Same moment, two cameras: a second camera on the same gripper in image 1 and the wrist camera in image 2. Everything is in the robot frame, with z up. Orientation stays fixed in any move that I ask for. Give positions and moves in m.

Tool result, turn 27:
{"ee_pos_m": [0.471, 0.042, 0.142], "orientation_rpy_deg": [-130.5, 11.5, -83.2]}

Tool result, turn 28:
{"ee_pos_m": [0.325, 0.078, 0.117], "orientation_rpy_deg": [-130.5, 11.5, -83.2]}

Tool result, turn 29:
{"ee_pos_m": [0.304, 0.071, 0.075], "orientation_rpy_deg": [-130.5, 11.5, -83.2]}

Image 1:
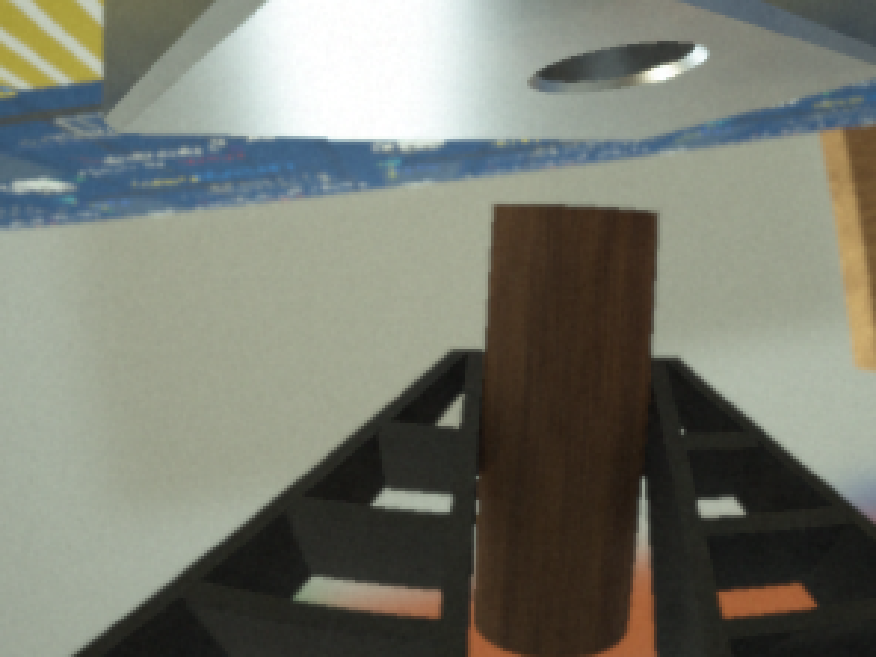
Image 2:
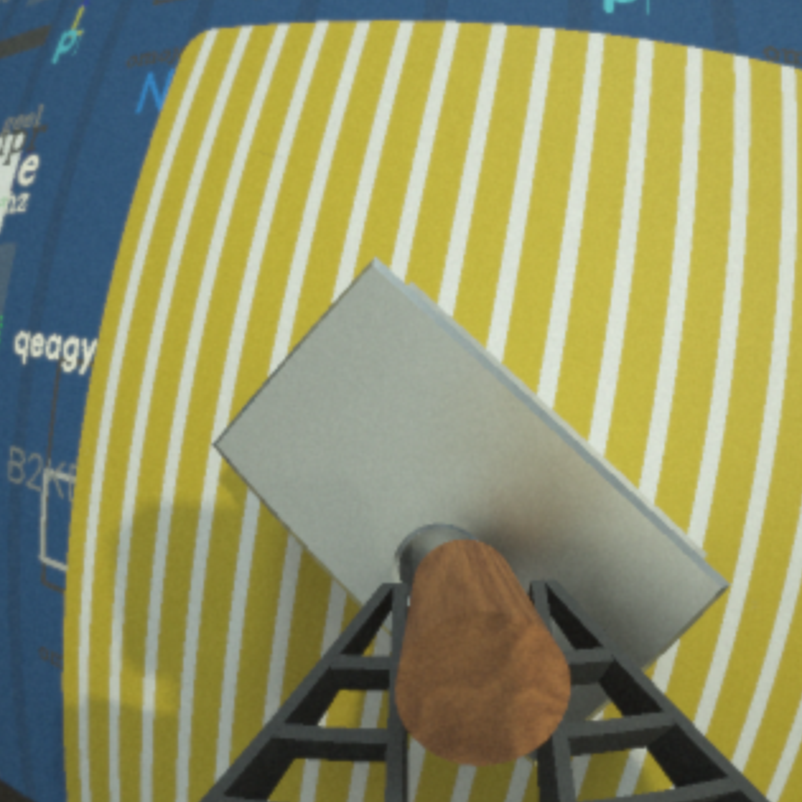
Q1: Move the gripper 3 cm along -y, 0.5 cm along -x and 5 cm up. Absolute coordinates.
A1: [0.299, 0.041, 0.125]

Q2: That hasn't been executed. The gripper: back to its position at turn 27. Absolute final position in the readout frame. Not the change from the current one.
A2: [0.471, 0.042, 0.142]
